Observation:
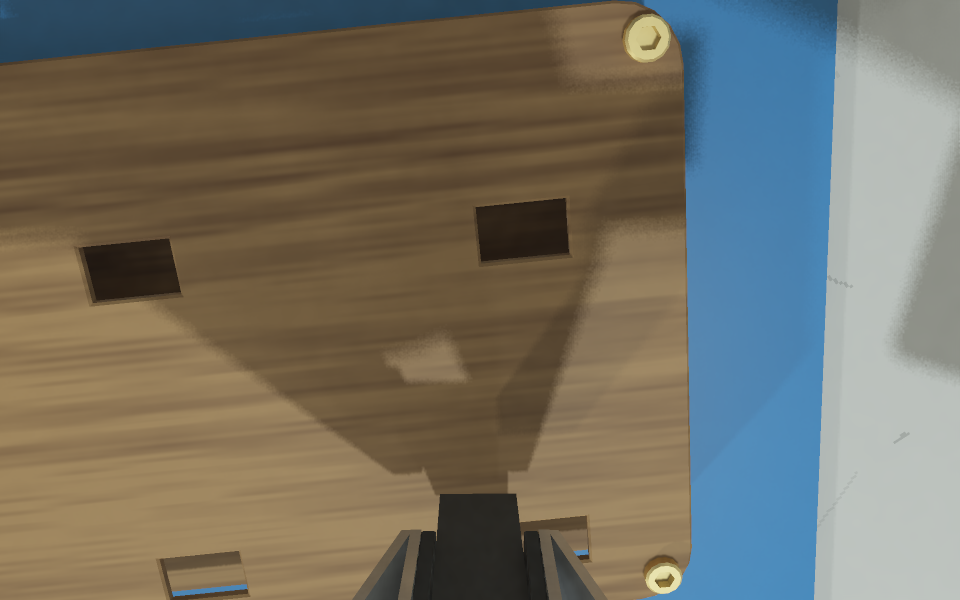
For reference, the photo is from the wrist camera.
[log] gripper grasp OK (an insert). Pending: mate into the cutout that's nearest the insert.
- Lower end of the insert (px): (478, 514)
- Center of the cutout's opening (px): (549, 542)
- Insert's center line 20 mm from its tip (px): (479, 591)
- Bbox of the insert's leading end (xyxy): [439, 493, 516, 534]
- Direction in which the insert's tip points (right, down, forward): [-0.01, -0.25, 0.97]
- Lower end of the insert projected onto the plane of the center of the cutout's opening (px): (477, 489)

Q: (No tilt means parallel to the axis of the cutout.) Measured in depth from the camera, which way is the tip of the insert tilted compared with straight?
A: Away from the camera

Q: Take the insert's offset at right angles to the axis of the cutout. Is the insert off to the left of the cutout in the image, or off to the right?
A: It's off to the left.

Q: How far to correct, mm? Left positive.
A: -11 mm

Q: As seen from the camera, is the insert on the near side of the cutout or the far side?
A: near

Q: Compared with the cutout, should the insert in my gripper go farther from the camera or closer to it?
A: It should go farther from the camera.

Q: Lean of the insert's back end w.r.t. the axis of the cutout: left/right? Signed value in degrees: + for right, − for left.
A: -1

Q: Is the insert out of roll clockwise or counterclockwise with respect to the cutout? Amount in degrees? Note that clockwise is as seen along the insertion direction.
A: Clockwise, 6°
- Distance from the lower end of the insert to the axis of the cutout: 16 mm
